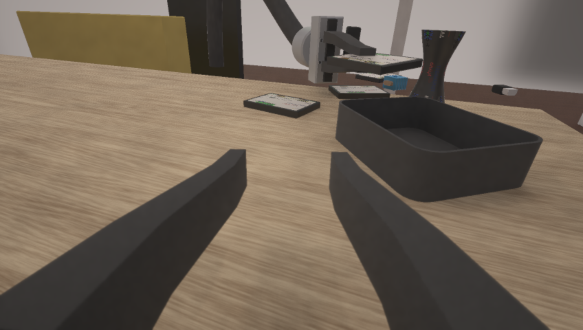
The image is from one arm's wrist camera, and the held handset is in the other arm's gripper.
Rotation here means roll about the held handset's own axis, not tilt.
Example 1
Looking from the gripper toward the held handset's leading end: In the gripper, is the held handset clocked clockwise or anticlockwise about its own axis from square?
Clockwise
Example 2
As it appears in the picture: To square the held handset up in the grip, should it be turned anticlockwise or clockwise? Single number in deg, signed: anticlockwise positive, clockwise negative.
-4.4
